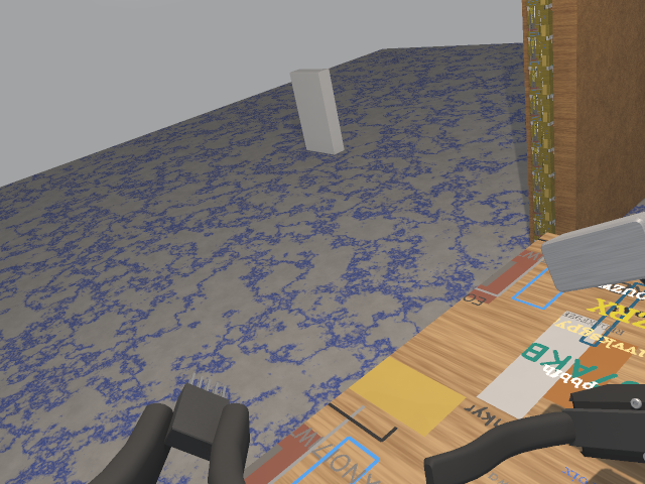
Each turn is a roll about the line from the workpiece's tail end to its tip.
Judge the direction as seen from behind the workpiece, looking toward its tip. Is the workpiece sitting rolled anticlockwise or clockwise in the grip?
clockwise

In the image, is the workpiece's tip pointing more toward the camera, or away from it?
away

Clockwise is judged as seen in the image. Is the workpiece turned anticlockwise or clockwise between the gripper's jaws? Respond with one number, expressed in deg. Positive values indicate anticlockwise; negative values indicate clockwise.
-29
